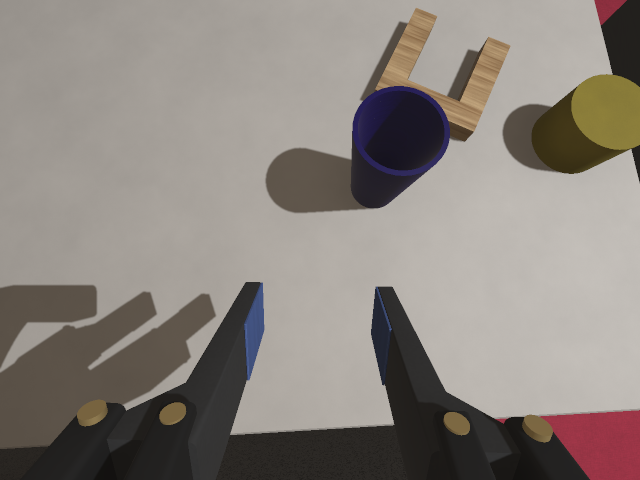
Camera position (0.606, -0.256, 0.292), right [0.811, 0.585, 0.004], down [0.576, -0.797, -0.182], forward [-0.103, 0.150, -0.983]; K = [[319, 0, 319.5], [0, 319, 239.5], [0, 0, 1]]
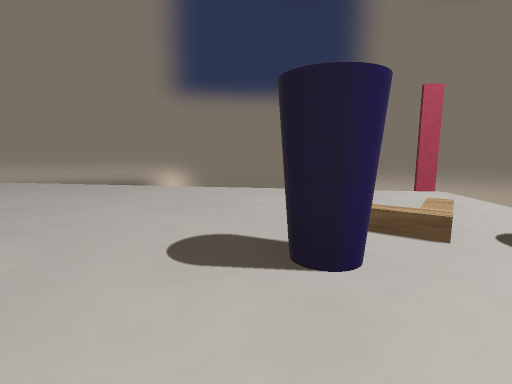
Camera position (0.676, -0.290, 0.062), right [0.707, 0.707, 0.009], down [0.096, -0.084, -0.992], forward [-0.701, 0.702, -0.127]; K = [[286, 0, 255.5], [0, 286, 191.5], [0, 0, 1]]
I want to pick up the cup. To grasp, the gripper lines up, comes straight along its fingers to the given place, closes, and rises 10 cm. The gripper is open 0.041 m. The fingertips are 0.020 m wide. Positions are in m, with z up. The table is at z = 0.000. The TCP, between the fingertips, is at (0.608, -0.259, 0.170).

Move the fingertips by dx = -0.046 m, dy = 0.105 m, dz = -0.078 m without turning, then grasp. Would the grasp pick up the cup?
Yes
